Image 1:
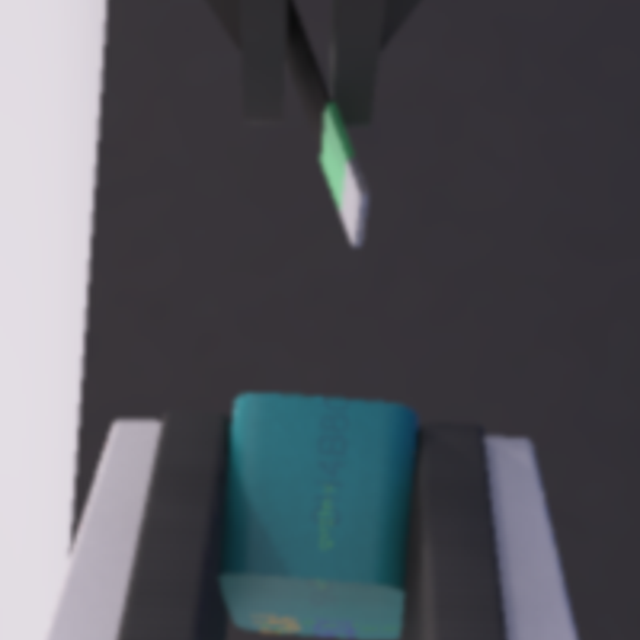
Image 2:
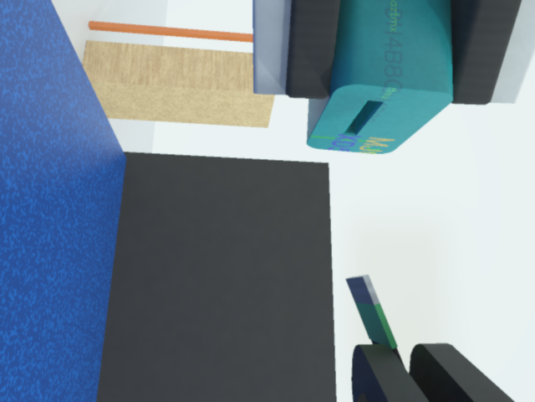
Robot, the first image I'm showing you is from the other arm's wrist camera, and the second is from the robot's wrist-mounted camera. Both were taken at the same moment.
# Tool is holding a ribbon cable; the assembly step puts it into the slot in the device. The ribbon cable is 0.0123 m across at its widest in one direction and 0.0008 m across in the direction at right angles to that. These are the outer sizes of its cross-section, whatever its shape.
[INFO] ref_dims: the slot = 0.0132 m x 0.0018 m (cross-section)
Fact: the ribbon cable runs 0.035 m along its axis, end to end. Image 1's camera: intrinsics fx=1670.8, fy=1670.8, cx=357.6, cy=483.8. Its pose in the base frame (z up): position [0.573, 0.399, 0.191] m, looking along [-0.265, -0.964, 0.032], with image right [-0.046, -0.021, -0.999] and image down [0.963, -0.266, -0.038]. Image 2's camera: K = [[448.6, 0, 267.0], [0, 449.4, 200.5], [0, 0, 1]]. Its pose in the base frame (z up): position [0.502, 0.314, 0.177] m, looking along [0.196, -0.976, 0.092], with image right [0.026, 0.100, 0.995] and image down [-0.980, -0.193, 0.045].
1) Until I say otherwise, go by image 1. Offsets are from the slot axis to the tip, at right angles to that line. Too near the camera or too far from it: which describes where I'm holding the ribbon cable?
Too far from it.
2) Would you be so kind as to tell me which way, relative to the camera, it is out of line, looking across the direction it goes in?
Away from the camera
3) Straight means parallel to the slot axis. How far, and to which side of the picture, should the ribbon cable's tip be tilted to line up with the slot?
24.0° to the left
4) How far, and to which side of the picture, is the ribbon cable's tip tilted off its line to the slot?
24.0° to the right
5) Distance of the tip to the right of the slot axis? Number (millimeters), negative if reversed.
-0.6
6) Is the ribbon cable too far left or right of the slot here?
left
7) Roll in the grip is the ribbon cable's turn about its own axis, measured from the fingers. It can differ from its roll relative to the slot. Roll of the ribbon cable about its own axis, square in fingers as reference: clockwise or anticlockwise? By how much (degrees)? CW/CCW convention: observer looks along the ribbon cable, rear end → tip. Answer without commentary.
Clockwise, 0.2 degrees
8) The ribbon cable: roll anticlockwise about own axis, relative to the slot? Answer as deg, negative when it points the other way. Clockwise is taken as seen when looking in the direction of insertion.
3.6
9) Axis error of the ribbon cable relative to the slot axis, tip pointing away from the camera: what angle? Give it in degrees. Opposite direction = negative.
0.3
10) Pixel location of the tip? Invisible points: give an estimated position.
(361, 221)
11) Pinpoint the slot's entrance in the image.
(348, 437)
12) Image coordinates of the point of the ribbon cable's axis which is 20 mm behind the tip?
(295, 47)
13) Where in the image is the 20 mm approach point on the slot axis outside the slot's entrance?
(365, 237)
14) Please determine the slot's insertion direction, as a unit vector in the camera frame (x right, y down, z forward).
[-0.08, 0.96, -0.26]
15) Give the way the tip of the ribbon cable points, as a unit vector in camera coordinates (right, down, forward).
[0.33, 0.91, -0.23]
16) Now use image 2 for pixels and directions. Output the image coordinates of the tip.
(355, 276)
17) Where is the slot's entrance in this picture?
(360, 119)
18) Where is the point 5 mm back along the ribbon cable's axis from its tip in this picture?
(368, 309)
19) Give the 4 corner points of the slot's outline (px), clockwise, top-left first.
(368, 101), (381, 102), (354, 135), (344, 134)
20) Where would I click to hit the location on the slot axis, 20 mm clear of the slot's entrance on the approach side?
(358, 252)
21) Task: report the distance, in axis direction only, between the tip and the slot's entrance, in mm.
23.2 mm
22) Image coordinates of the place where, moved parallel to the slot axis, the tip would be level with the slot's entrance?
(359, 128)
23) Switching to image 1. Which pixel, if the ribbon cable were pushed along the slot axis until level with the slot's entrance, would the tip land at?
(341, 447)
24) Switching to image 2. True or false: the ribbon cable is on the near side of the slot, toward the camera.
False
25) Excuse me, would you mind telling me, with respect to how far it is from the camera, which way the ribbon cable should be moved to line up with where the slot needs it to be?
Nearer the camera
